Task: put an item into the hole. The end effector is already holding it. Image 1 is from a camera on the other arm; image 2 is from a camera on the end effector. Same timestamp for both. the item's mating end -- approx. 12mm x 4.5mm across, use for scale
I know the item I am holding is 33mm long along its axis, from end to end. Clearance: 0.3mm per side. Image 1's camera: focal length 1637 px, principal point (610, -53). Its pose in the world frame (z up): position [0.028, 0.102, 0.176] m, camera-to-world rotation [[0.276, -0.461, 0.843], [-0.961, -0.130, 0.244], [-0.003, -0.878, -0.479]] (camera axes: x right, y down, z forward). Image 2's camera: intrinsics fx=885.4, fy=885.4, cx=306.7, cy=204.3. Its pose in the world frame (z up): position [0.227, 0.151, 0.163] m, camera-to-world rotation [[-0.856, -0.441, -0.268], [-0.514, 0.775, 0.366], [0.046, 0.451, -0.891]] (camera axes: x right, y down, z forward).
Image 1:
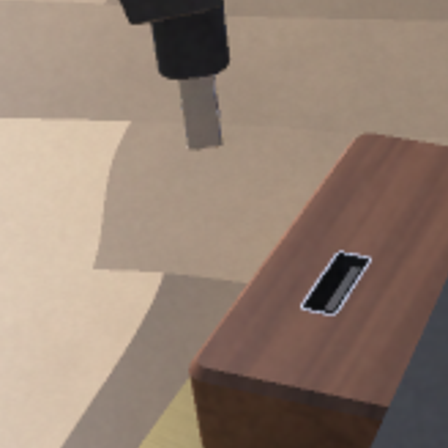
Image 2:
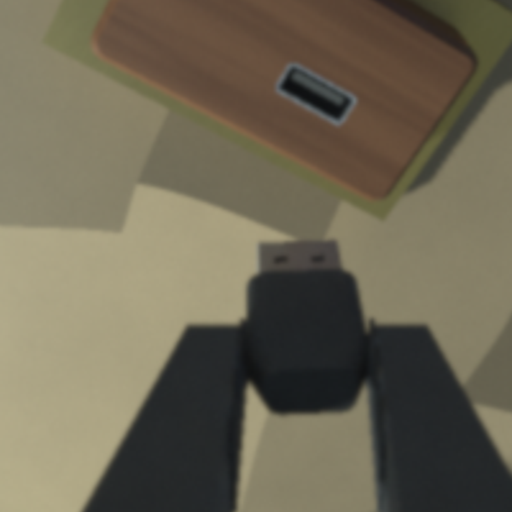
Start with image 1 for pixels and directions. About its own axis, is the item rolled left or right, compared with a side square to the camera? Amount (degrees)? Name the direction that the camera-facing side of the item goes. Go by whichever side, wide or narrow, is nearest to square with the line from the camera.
left, 2°

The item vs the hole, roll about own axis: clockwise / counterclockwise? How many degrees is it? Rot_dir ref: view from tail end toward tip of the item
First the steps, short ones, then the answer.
Across its tip, its midline runs from (186, 126) to (220, 121)
Matched to the hole, that would run from (188, 121) to (218, 126)
So it's rolled about 31° counterclockwise
Answer: counterclockwise, 31°

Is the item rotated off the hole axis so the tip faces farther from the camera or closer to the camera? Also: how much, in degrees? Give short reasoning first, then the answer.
If it were straight, the item would be seen about 56° from end-on
It's seen about 56° from end-on
Its tail end leans 56 - 56 = 0°
Answer: 0°

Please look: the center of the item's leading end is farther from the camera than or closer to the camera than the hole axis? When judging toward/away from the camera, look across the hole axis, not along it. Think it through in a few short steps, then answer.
Image 1: tip at (203, 123), hole at (336, 283)
Image 2: tip at (297, 253), hole at (316, 94)
Let g be the gap along the axis, d the offset away from image 1's camera, and s the offset to the right in image 1
s ≈ -15.3 mm
In image 1 it looks 23.4 mm out along the axis: 0.77 g + 0.64 d + 0.03 s = 23.4
In image 2 it looks -6.5 mm across the axis (right is positive): -0.99 d + 0.16 s = -6.5
Solving: g = 27.6 mm, d = 4.1 mm
Answer: farther
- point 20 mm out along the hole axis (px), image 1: (324, 169)
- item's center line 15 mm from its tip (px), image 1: (190, 29)
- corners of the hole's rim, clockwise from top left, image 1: (338, 252), (370, 258), (334, 314), (301, 308)
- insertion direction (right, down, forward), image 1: [0.00, 0.88, 0.48]
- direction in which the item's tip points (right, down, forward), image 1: [0.00, 0.87, 0.49]
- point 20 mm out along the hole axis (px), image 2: (323, 139)
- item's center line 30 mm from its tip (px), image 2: (309, 377)
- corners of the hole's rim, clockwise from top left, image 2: (291, 63), (355, 99), (339, 123), (276, 88)
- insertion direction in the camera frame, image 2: [-0.05, -0.45, 0.89]
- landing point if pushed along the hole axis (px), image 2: (292, 175)
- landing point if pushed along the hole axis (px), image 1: (226, 282)
